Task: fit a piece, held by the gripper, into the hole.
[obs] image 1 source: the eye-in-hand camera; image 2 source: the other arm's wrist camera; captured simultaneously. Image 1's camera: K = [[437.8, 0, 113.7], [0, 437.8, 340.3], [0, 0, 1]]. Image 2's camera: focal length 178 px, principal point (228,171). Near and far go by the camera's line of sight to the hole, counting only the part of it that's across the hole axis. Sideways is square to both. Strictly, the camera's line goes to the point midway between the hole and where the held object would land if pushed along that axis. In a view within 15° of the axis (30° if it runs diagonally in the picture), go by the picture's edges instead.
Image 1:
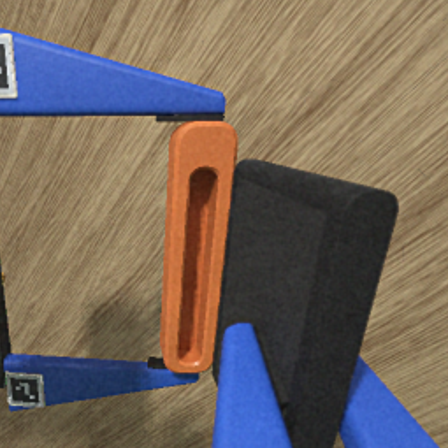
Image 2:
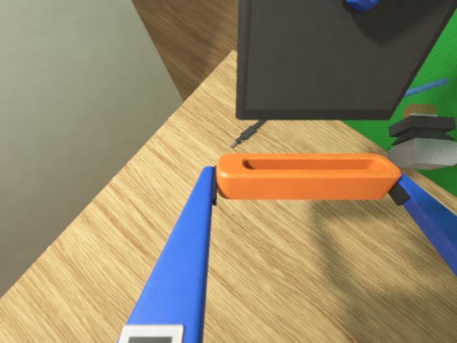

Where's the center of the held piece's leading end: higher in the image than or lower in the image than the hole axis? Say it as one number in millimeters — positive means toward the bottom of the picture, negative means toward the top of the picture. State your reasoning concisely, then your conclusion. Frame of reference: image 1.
Leading end at (234,282), hole at (197,276)
Gap along the axis ≈ 20.8 mm
Pushed straight in, it lands at (218,262)
Its miss has a component of 14.1 px toward the top of the picture
Scale that way ≈ 2.79 px/mm
Offset = 14.1 / 2.79 = 5.1 mm
Answer: -5.1

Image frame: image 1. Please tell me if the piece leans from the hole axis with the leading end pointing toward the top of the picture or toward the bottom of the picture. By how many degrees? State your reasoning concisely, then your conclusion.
Leading end at (234,282)
50 mm back along its center line: (299,362)
If it were straight, that would be at (300,362)
The difference has a component of 0.0 px toward the bottom of the picture
At about 4.44 px/mm, that's 0.0 / 4.44 = 0.0 mm
Its rear end leans asin(0.0 / 50) = 0° that way
Answer: 0°

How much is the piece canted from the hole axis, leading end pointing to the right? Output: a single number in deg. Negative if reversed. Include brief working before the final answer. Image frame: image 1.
Leading end at (234,282)
50 mm back along its center line: (299,362)
If it were straight, that would be at (300,362)
The difference has a component of 1.8 px to the left
At about 4.93 px/mm, that's 1.8 / 4.93 = 0.4 mm
Its rear end leans asin(0.4 / 50) = 0° that way
Answer: 0

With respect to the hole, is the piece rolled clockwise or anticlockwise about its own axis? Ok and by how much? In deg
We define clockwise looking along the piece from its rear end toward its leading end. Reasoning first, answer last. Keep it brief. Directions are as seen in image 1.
Across its leading end, its midline runs from (221,282) to (248,282)
Matched to the hole, that would run from (221,282) to (248,282)
So it's rolled about 0°
Answer: 0°

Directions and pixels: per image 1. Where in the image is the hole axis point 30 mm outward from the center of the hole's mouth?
(216,309)

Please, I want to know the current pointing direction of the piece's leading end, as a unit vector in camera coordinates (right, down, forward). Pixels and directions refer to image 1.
[-0.01, -0.44, 0.90]

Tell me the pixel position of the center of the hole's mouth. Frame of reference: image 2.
(314,162)

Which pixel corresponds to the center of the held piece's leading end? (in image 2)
(311,116)

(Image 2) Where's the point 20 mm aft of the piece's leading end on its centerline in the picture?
(326,66)

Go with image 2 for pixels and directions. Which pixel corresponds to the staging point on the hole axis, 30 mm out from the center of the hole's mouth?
(337,101)

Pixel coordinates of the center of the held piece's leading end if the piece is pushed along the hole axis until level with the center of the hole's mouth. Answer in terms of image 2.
(299,154)
